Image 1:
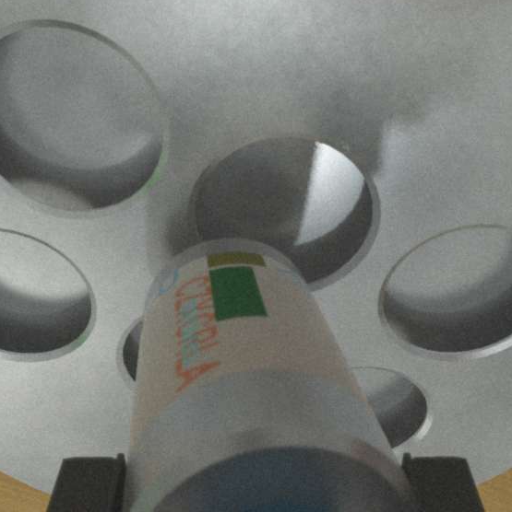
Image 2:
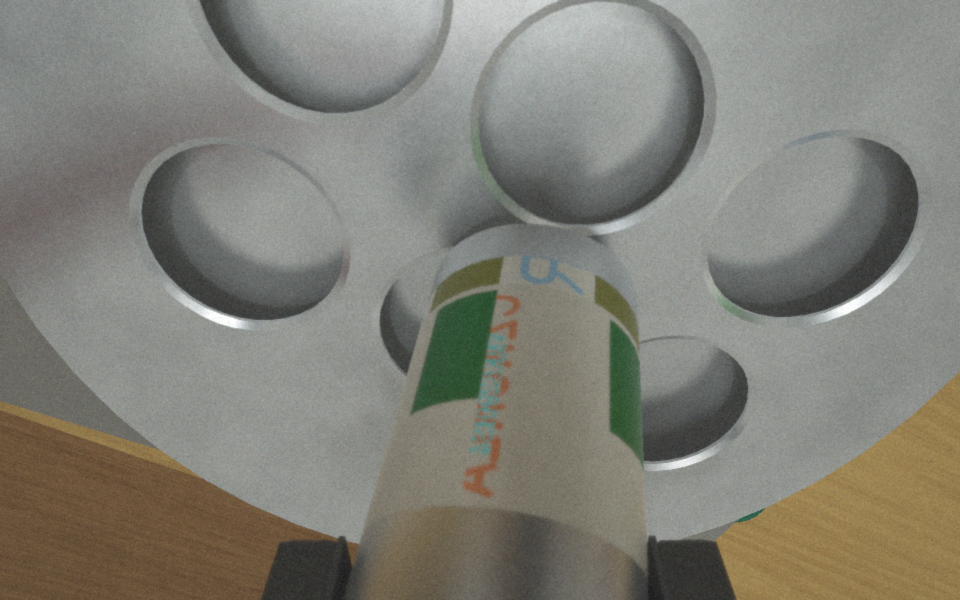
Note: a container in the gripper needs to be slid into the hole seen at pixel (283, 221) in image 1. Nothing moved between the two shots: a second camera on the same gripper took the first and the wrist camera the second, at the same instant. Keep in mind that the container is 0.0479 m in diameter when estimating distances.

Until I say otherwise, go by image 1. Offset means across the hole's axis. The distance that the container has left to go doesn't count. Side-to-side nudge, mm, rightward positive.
16 mm
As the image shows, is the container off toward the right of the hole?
No
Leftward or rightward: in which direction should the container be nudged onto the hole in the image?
Rightward
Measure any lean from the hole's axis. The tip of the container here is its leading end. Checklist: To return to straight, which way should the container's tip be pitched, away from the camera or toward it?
The tip should be pitched 13° toward the camera.
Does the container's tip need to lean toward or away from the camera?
It needs to lean toward the camera.
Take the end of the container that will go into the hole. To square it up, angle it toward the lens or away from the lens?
Toward the lens
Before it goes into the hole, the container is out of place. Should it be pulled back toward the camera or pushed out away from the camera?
Pulled back
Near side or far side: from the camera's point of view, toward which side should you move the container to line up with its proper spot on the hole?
Near side
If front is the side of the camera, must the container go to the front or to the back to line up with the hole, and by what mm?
To the front, 22 mm.
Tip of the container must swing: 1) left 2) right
2
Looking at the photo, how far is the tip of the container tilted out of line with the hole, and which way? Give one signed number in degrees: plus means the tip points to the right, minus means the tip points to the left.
-8°
